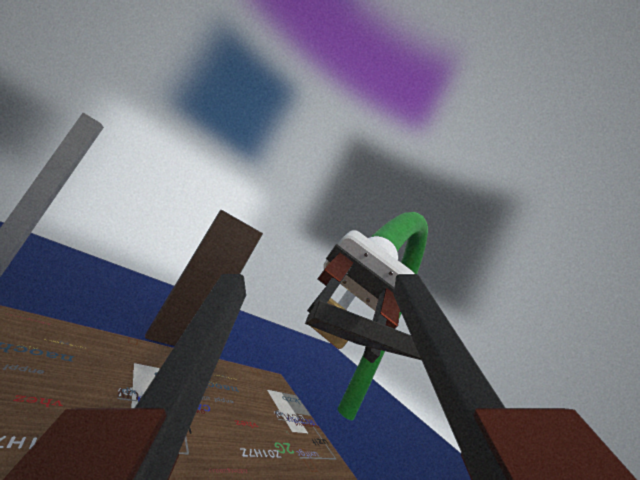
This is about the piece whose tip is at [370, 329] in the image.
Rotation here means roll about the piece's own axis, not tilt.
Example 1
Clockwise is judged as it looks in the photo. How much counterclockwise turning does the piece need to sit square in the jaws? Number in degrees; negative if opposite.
-17
